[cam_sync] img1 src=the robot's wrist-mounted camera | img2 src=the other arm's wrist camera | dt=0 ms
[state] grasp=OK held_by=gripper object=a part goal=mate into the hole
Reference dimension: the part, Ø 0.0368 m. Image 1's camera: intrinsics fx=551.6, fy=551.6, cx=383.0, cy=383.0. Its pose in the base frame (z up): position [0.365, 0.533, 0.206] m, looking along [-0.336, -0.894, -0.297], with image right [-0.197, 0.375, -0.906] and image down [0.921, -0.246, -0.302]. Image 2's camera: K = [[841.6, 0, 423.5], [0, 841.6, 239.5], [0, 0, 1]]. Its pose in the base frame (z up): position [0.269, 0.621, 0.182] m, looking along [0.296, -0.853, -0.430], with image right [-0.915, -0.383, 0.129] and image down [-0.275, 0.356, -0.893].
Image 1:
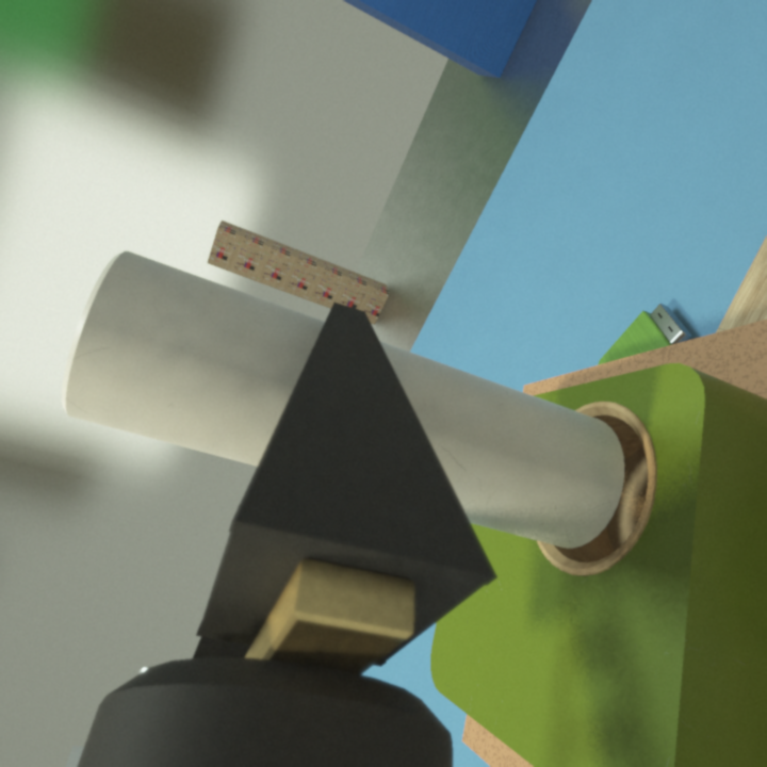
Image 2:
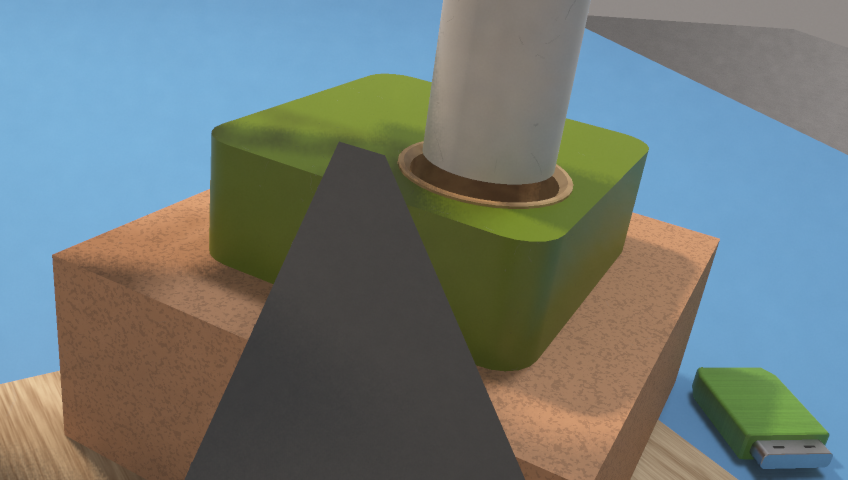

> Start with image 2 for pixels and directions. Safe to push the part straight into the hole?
Yes. It's lined up and straight, so push it straight in.
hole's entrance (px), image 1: (582, 484)
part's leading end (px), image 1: (573, 480)
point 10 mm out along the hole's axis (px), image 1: (553, 475)
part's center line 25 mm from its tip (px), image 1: (498, 457)
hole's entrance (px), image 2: (485, 168)
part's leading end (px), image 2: (488, 158)
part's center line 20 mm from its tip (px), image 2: (500, 87)
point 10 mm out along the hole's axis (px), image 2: (491, 134)
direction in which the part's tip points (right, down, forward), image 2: [-0.13, 0.89, 0.43]
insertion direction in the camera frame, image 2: [-0.13, 0.89, 0.43]
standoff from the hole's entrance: 3 mm
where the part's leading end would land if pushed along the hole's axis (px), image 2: (486, 168)
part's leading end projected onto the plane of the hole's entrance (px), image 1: (582, 483)
